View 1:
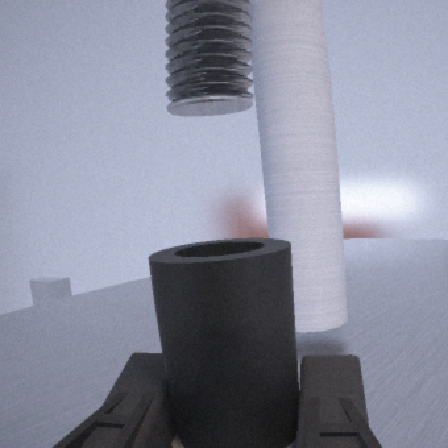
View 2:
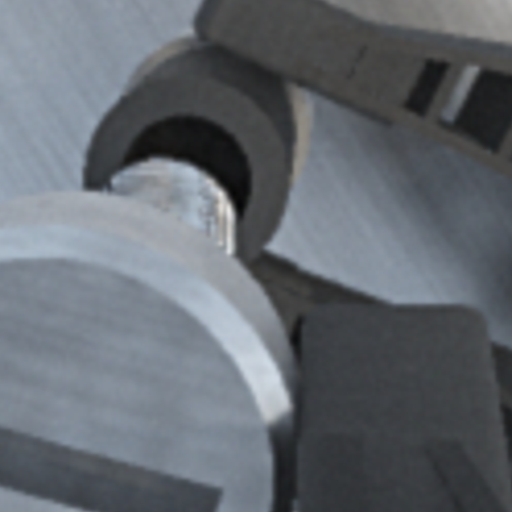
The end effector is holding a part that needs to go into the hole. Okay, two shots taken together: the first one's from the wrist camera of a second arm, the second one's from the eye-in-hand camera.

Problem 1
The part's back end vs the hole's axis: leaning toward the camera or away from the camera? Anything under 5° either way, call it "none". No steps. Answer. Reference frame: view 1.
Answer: none
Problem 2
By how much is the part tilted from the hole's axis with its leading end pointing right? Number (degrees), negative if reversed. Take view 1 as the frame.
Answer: 0
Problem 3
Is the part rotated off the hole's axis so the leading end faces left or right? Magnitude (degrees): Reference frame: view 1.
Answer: 0°
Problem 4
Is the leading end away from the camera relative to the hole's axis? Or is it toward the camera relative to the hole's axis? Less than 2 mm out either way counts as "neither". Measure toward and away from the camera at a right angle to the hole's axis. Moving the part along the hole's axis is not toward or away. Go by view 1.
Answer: neither
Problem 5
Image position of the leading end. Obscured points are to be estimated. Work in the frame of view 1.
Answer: (210, 109)
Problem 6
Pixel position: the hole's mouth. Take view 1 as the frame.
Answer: (219, 248)
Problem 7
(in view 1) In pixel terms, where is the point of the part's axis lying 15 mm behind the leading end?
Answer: (208, 8)
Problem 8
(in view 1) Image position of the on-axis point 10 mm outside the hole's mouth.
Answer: (214, 175)
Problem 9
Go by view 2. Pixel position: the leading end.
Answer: (163, 230)
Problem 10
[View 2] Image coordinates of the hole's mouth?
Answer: (185, 181)
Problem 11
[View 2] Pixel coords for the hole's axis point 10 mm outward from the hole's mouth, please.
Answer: (173, 204)
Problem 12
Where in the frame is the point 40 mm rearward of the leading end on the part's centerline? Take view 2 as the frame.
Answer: (79, 414)
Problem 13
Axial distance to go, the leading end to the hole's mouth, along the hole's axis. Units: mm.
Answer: 19.1 mm
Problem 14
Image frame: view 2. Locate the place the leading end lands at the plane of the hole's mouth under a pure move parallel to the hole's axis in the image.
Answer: (187, 182)
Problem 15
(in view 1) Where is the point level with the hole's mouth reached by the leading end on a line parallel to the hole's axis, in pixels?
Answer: (218, 248)
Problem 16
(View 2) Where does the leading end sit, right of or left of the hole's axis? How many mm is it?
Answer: right, 0.2 mm
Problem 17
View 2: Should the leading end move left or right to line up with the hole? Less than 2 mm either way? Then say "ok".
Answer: ok
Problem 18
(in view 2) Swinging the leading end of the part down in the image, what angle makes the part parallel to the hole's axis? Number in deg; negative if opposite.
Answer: 0
